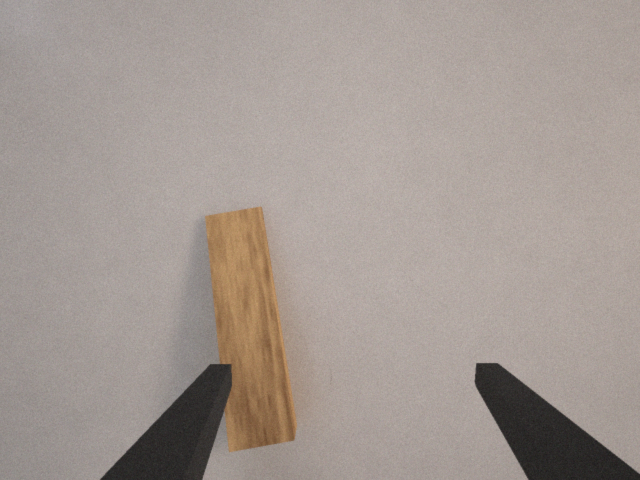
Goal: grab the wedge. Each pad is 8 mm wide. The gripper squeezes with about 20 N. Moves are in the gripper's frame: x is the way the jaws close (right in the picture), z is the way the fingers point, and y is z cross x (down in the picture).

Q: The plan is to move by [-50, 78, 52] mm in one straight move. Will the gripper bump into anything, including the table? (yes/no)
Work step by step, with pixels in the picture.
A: Path of the gripper's tip: [353, 373] to [232, 472]
Height above the table: 101 mm to 25 mm
Nothing is in the way.
Answer: no

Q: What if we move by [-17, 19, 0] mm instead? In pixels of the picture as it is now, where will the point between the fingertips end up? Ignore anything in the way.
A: [297, 427]

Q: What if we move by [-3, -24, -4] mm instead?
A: [344, 302]
